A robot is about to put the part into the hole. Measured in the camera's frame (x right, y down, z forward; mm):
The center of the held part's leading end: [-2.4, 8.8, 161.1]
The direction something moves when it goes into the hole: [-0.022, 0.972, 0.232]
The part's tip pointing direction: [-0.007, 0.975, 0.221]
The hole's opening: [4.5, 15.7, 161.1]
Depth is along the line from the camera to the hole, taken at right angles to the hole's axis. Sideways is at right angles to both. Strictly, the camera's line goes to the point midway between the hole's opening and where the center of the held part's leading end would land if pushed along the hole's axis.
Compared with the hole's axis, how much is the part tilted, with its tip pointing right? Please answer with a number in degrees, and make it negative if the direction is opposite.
+1
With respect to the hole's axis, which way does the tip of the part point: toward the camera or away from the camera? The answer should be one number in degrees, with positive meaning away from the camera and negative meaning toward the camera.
-1
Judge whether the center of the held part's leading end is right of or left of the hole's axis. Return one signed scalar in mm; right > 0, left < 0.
-7.1
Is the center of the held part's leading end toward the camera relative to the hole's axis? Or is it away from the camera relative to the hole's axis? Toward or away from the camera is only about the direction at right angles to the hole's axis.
away
